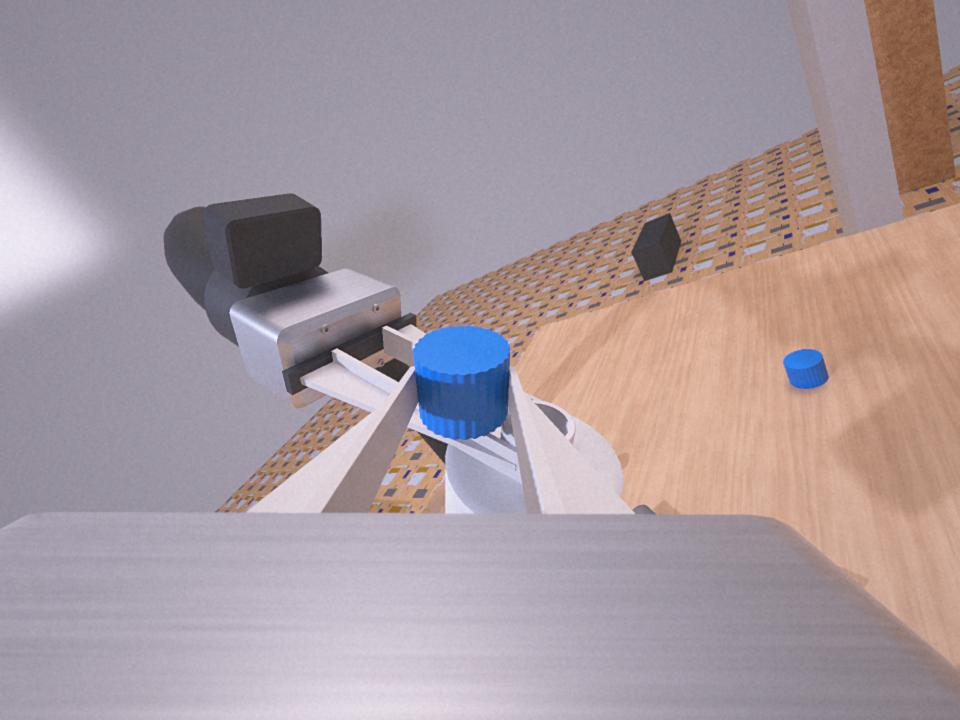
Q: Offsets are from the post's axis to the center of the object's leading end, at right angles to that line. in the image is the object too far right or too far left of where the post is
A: too far left

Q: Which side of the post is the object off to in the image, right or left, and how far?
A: Left, 31.7 mm

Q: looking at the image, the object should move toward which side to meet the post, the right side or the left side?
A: the right side

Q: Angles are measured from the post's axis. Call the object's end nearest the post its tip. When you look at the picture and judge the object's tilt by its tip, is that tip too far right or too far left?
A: The tip is too far right.

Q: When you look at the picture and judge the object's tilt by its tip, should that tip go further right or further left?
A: The tip should go further left.

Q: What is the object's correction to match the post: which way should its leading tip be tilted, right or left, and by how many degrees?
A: Left, 2.6 degrees

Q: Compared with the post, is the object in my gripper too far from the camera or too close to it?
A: It's too far from the camera.

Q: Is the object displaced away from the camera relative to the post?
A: Yes

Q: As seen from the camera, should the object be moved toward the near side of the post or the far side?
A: near
